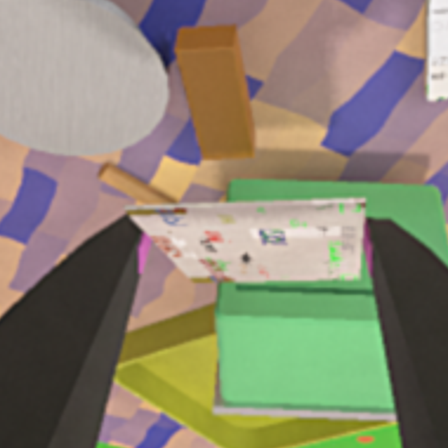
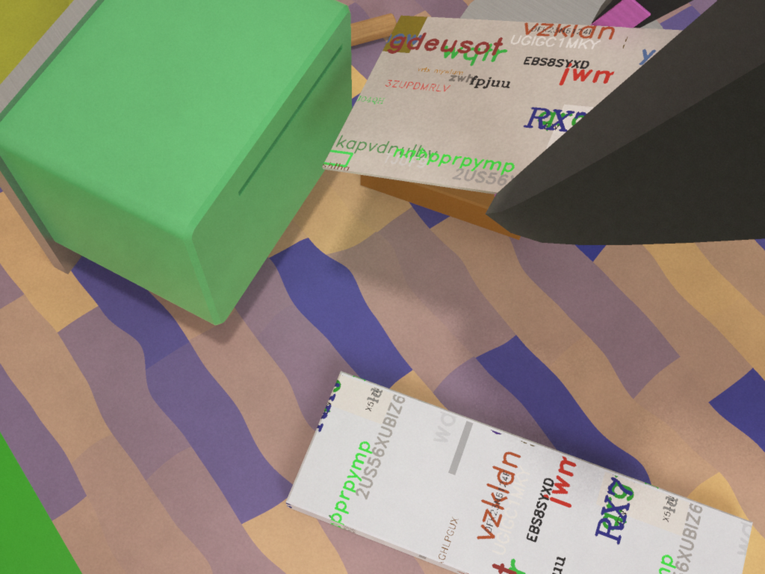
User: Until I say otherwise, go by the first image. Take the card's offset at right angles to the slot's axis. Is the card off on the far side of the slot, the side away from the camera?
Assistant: No

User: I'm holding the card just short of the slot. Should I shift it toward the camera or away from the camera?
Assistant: I should shift it away from the camera.

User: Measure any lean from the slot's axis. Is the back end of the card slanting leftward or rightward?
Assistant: It slants leftward.

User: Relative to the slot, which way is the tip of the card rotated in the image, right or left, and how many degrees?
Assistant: Right, 4 degrees

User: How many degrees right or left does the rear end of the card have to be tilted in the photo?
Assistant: 4° right.

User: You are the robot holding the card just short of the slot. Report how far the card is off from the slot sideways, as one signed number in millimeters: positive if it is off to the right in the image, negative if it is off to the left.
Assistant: -13.7 mm

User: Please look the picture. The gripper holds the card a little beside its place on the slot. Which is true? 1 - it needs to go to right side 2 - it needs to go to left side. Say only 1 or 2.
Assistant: 1

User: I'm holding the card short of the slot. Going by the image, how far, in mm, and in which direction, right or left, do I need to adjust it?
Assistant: 13.7 mm, right

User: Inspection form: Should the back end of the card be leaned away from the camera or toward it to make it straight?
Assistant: The back end should be leaned 22° away from the camera.
